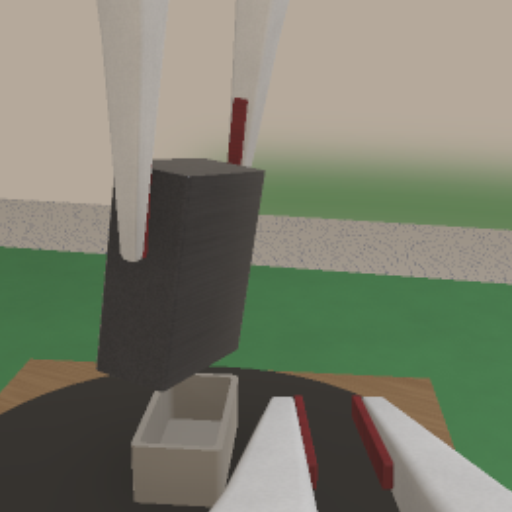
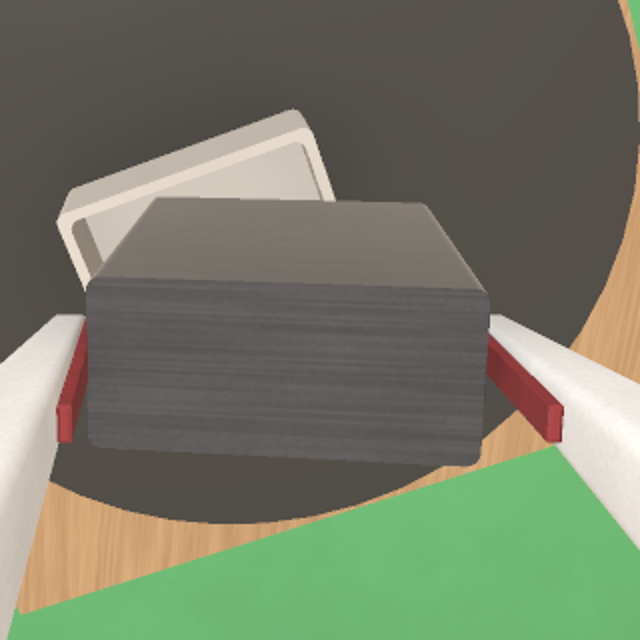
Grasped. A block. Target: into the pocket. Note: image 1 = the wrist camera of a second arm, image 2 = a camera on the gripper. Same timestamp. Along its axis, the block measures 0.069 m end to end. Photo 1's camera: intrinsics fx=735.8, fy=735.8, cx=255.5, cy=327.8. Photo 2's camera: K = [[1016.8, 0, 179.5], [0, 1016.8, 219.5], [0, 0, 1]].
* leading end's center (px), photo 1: (172, 358)
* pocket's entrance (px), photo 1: (189, 406)
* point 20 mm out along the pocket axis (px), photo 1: (189, 360)
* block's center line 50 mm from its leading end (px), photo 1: (189, 221)
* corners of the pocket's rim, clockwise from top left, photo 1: (168, 374), (231, 377), (215, 446), (138, 442)
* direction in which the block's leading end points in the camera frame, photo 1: [-0.15, 0.94, 0.30]
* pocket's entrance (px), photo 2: (204, 234)
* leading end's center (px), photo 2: (286, 261)
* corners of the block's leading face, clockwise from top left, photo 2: (150, 196), (429, 203), (422, 327), (151, 317)
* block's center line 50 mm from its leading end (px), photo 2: (283, 332)
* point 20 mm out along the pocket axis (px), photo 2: (205, 261)
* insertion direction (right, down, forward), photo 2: [0.00, -0.29, 0.96]
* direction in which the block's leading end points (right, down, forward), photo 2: [0.11, -0.19, 0.97]
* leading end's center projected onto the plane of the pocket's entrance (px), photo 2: (275, 223)
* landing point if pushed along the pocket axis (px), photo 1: (173, 427)
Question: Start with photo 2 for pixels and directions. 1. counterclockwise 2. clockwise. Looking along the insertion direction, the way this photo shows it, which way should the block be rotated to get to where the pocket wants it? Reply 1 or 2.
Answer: 1
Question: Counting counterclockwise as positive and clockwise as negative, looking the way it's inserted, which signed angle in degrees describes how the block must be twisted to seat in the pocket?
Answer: 20°
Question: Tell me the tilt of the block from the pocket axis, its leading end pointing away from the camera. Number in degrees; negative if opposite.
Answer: 6
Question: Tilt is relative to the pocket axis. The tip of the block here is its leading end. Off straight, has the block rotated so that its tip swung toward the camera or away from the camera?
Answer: Away from the camera
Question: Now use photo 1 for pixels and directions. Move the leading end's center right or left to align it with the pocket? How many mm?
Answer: right, 6 mm
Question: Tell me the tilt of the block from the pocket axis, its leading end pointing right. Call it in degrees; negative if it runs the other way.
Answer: -8
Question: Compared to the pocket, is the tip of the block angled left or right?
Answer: Left.
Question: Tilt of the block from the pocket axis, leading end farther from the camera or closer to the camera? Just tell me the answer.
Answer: closer
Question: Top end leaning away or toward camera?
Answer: away
